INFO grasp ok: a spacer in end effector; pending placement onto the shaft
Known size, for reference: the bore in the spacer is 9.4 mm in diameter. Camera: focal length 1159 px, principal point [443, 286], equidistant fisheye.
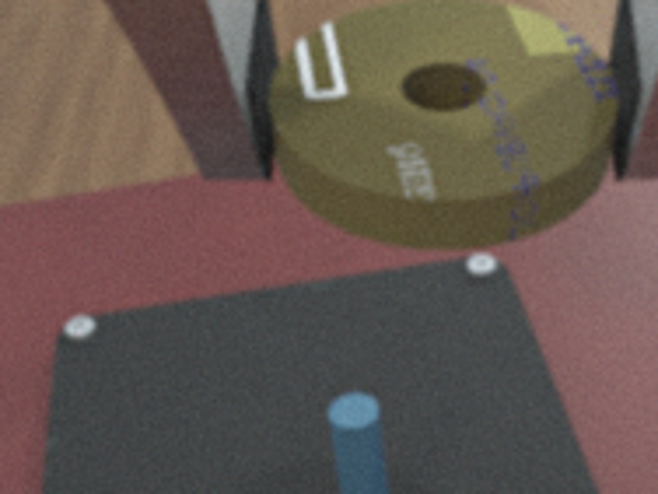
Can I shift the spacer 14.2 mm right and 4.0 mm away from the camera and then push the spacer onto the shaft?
Not yet. That move goes the wrong way. Swing the spacer's top 8 degrees away from the camera, pivoting on its lower end. Move the spacer 14.2 mm left and 4.0 mm away from the camera. Then guide it straight on.
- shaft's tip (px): [353, 410]
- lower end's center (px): [443, 137]
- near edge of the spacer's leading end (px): [460, 252]
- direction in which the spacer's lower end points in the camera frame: [0.00, 0.71, 0.71]
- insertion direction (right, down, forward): [0.04, 0.79, 0.61]
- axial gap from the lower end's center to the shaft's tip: 44.6 mm
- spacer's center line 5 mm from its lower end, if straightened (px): [441, 98]
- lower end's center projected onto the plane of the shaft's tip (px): [458, 421]
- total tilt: 8 degrees
